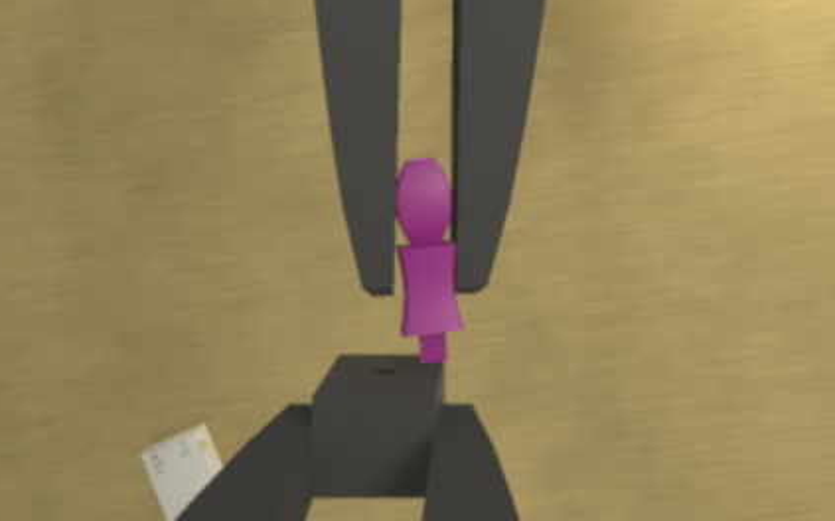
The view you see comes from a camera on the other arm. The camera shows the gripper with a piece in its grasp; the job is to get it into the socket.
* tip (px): (433, 360)
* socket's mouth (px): (384, 371)
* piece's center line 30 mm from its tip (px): (422, 194)
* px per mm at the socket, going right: 5.4
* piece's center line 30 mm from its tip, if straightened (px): (435, 194)
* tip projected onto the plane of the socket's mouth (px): (433, 369)

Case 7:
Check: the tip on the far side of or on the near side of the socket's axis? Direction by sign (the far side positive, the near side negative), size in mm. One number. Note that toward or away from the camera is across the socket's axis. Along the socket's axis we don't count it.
0.2

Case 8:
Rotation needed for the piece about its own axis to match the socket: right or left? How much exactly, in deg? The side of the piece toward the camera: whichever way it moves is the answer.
Can't tell exactly from this view: probably between 14° left and 20° right. I'd look again from closer, or from another side.

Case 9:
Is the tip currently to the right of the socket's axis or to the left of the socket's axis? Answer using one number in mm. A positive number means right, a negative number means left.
9.2

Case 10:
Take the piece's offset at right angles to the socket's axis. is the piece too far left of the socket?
no

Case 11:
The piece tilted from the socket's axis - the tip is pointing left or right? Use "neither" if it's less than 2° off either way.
right

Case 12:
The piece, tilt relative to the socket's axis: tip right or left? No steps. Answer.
right
